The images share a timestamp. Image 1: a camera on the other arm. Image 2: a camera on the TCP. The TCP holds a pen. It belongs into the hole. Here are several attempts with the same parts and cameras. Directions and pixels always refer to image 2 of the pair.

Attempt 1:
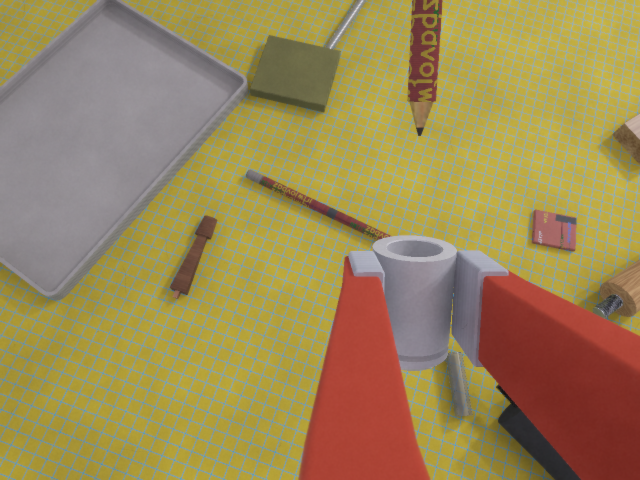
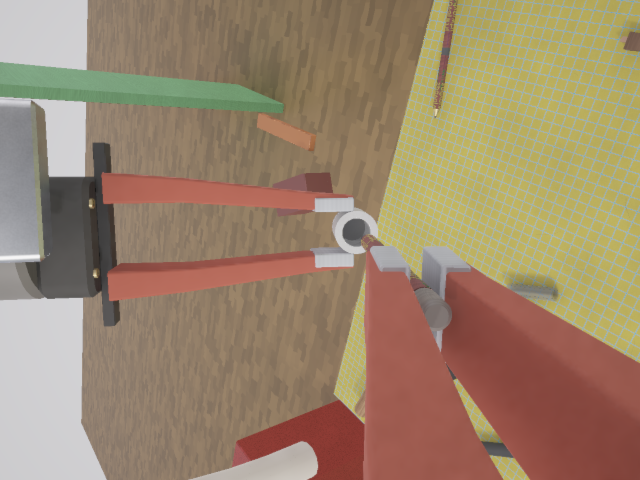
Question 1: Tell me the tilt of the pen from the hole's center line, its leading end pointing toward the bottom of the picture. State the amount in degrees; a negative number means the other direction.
0
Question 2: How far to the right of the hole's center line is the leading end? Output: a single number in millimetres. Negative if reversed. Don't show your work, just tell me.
1.9
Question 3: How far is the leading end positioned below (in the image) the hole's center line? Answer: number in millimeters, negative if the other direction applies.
0.0
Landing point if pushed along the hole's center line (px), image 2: [360, 232]
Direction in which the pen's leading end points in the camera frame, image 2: [-0.02, -0.13, 0.99]

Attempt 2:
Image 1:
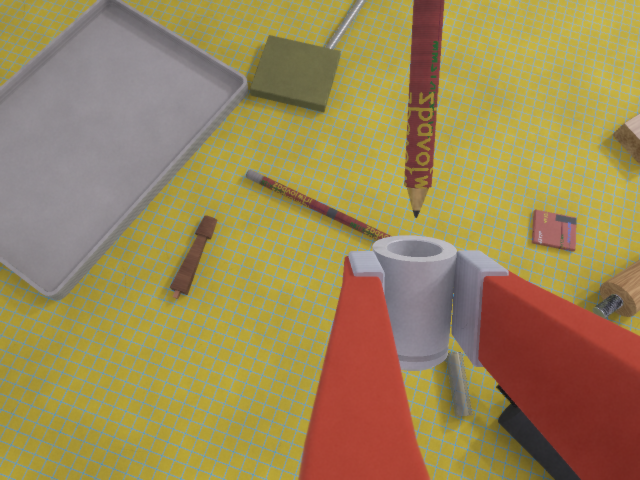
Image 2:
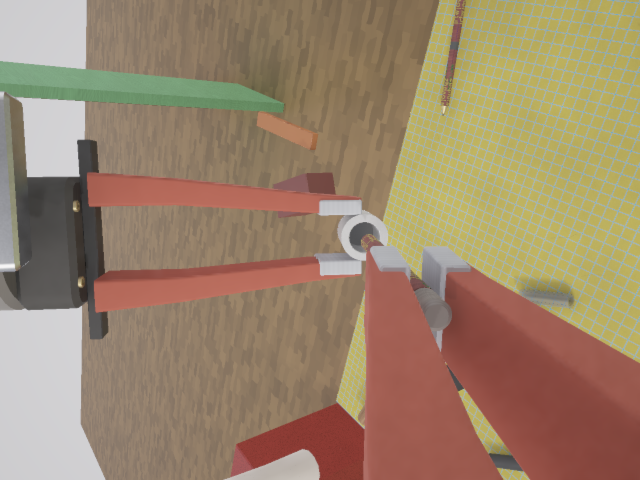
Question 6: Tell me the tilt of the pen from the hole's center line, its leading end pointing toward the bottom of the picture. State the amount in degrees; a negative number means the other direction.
0
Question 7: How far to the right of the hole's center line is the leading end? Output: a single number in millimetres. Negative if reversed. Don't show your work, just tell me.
0.0
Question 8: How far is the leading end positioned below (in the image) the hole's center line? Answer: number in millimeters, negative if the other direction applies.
0.0
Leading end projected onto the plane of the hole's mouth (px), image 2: [364, 237]
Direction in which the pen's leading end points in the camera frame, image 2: [-0.02, -0.13, 0.99]

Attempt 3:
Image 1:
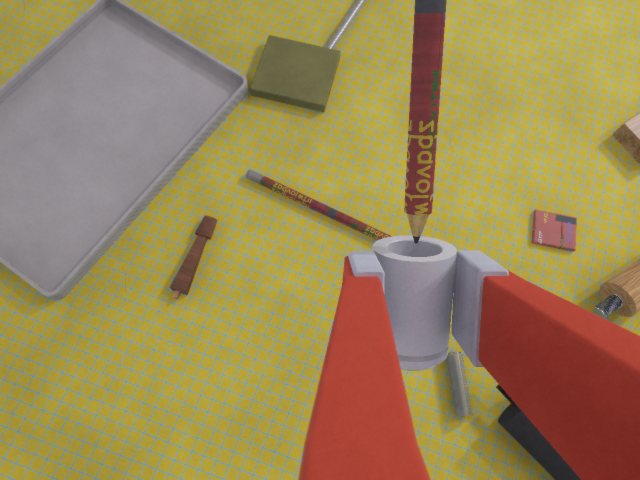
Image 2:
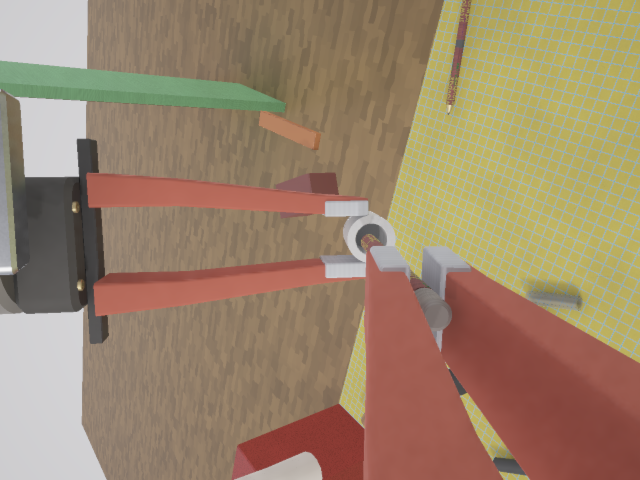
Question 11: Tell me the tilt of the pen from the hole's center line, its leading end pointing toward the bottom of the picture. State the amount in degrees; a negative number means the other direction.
0
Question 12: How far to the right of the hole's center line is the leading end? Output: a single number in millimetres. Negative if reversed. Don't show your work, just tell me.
-2.5
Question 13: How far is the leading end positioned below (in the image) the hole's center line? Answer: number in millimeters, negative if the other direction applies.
-0.1
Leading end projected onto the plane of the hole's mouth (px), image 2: [366, 239]
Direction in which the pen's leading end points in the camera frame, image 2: [-0.02, -0.13, 0.99]

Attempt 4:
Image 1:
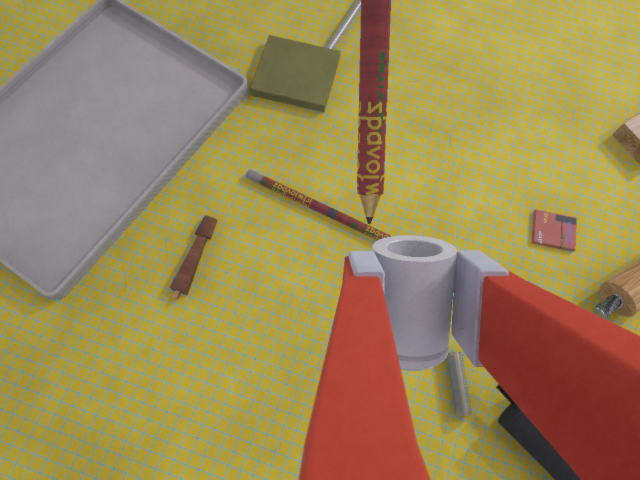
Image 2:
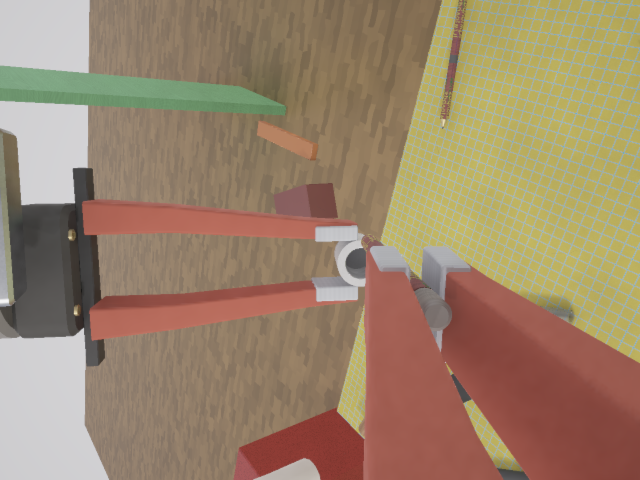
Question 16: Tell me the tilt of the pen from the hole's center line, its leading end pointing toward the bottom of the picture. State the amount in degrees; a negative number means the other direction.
0
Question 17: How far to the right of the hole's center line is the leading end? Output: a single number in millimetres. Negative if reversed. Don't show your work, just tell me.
1.9
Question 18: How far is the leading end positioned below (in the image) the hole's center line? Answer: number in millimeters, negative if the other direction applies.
-12.2
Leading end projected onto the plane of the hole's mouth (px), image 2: [365, 238]
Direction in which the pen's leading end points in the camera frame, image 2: [-0.02, -0.13, 0.99]

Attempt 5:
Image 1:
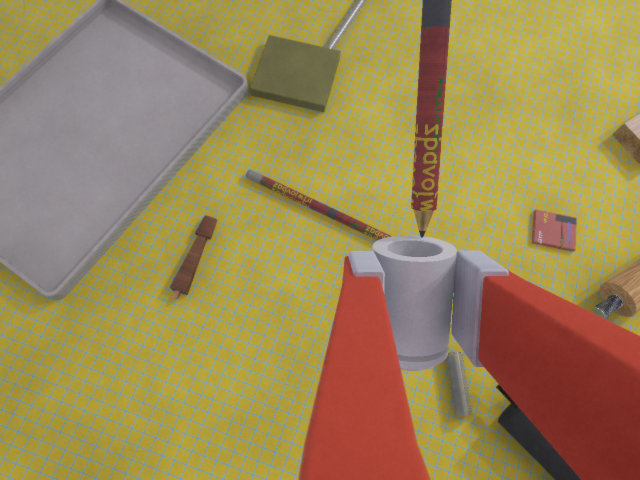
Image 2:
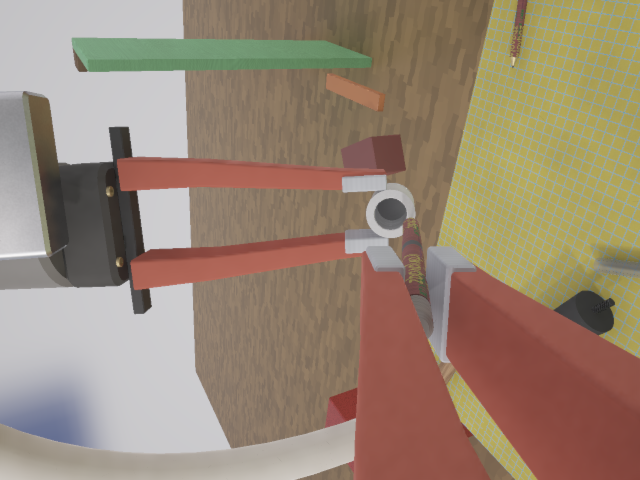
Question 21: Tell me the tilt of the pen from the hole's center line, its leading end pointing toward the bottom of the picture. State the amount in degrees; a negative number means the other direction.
0
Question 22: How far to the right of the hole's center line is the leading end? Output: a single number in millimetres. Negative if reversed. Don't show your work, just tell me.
9.2
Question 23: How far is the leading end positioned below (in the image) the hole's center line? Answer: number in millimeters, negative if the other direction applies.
3.4
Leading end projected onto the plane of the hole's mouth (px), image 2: [410, 222]
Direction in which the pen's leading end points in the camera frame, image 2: [0.16, -0.21, 0.97]
